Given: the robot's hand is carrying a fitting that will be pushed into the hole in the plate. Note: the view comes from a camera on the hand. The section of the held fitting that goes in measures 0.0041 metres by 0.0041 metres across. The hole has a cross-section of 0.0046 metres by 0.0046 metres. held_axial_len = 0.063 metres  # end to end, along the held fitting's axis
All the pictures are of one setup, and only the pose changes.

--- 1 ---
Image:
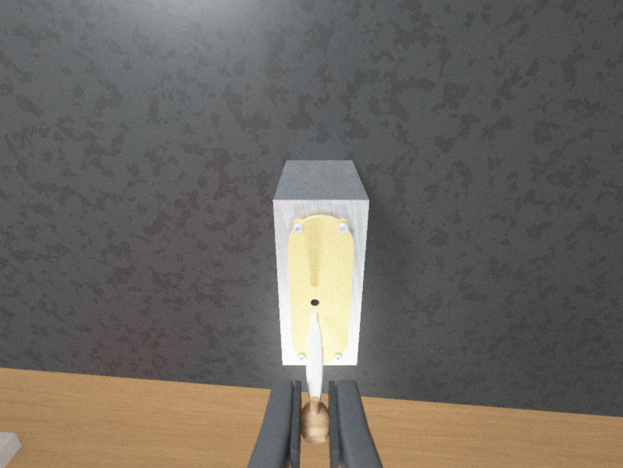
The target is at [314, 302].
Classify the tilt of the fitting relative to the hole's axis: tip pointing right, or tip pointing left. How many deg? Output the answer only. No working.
0°
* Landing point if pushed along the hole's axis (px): [314, 302]
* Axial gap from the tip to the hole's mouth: 9.9 mm

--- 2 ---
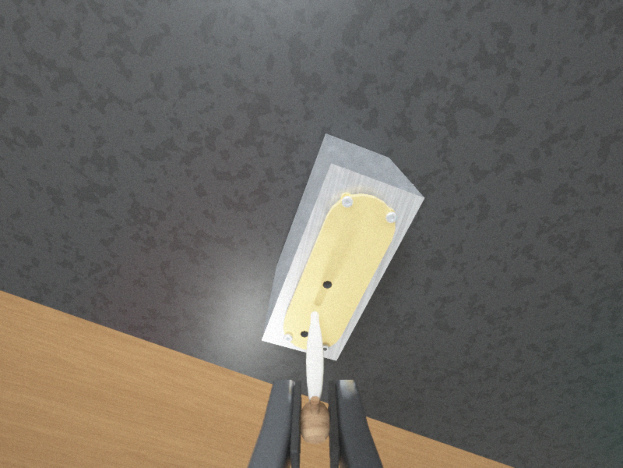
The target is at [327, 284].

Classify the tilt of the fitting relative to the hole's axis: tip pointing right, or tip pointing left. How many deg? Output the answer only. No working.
0°
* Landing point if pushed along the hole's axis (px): [314, 309]
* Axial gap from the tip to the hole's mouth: 4.0 mm

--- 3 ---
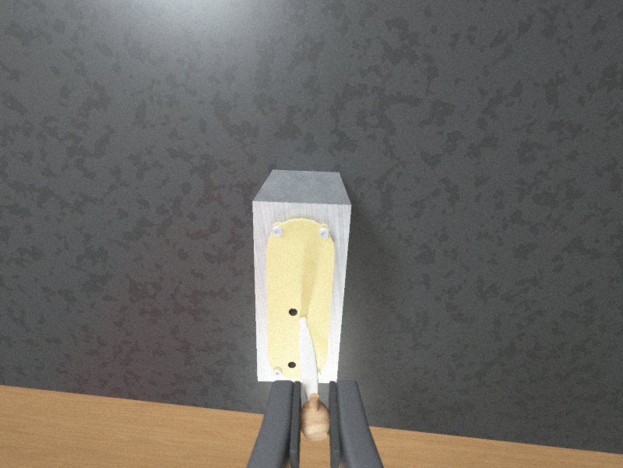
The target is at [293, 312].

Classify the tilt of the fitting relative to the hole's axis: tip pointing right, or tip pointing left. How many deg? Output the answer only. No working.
Left, 6°
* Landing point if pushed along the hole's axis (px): [303, 319]
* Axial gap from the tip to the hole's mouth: 0.9 mm

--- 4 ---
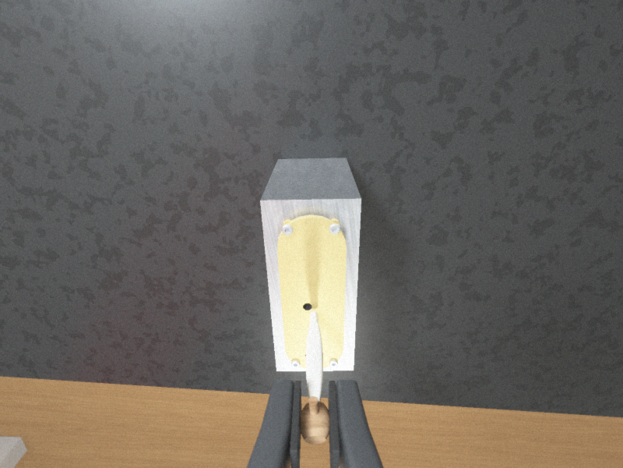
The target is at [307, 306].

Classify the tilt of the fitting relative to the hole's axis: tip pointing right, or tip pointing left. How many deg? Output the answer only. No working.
0°
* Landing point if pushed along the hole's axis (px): [314, 310]
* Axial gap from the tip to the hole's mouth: 2.8 mm

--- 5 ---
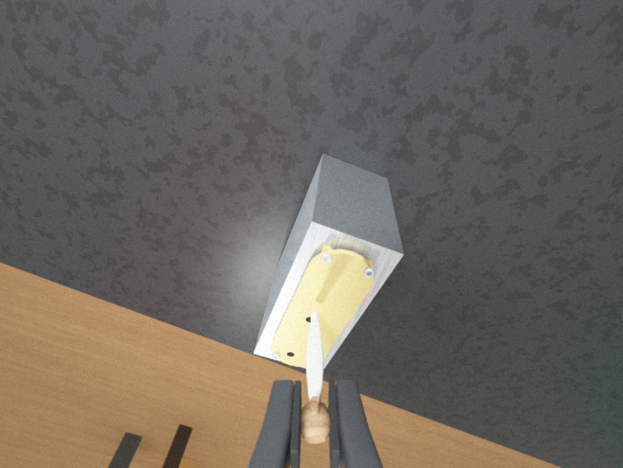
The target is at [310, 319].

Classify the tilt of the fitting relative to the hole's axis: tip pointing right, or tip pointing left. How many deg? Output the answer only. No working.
Left, 4°
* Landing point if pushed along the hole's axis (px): [315, 307]
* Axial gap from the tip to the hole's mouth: 4.7 mm

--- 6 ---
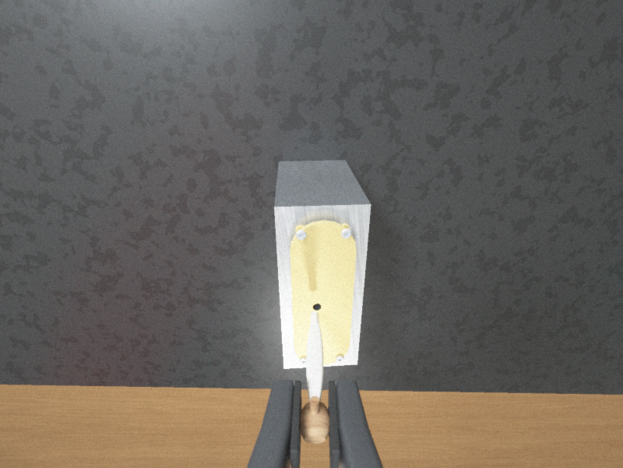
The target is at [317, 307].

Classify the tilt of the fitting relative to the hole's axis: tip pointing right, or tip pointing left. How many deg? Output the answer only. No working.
Right, 4°
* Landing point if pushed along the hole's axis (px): [313, 303]
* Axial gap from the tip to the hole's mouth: 8.5 mm

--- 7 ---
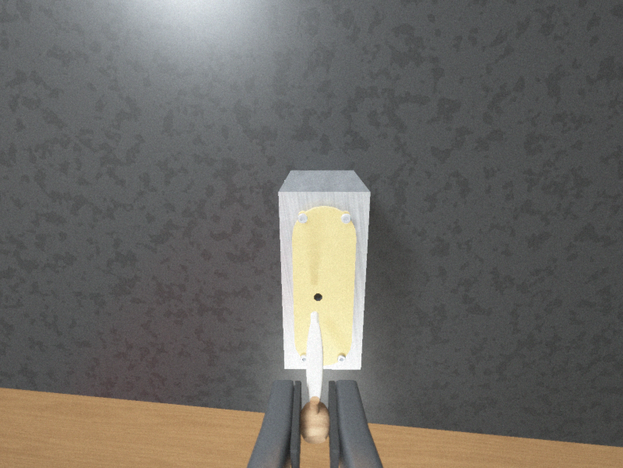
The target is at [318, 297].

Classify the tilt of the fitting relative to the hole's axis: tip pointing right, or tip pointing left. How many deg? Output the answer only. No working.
0°
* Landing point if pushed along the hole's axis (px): [315, 303]
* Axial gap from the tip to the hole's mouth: 11.2 mm

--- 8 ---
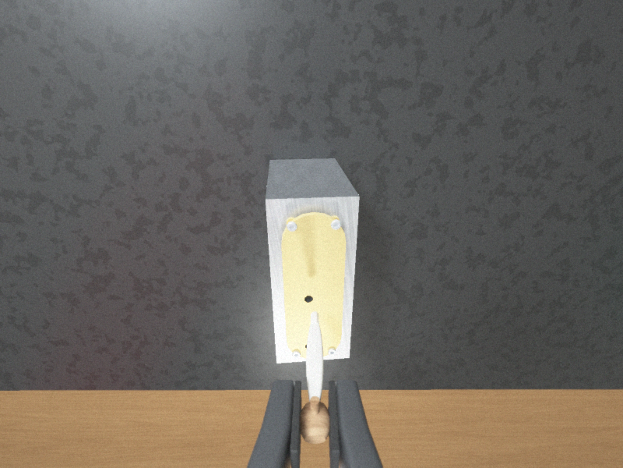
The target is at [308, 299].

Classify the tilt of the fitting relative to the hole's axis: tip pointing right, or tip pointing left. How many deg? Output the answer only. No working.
Right, 5°
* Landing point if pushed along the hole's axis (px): [312, 298]
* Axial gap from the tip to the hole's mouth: 13.3 mm
